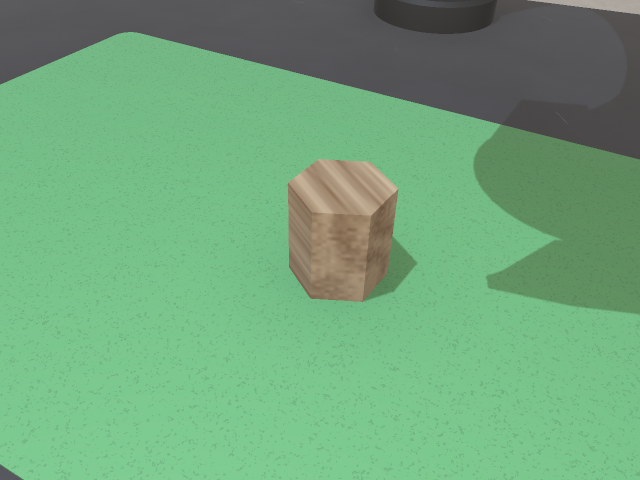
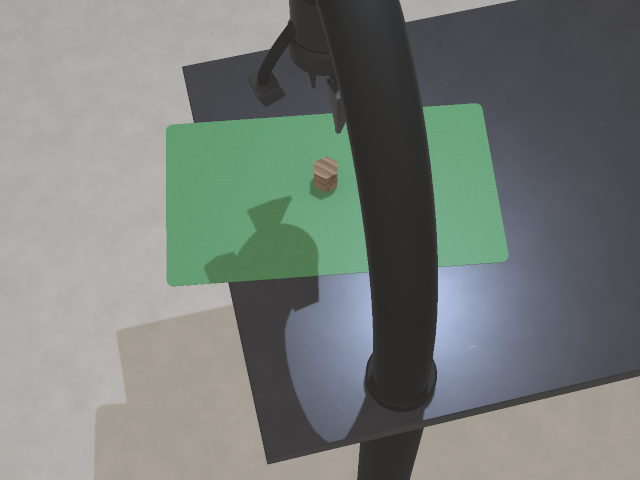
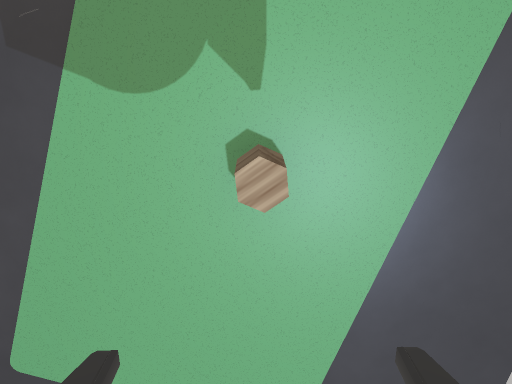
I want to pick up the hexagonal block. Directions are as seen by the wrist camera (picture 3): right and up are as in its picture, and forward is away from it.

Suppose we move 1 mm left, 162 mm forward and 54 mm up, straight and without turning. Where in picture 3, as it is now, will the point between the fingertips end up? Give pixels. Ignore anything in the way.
[255, 173]

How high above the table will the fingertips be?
13 mm

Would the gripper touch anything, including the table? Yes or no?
No

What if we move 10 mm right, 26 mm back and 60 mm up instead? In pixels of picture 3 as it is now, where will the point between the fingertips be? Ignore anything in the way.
[314, 86]

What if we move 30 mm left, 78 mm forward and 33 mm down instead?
[192, 354]

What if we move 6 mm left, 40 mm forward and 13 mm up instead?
[239, 269]

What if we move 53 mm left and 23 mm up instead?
[46, 264]

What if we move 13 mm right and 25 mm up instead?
[308, 253]

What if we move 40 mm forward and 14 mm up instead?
[257, 269]

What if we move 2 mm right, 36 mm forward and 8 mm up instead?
[263, 288]
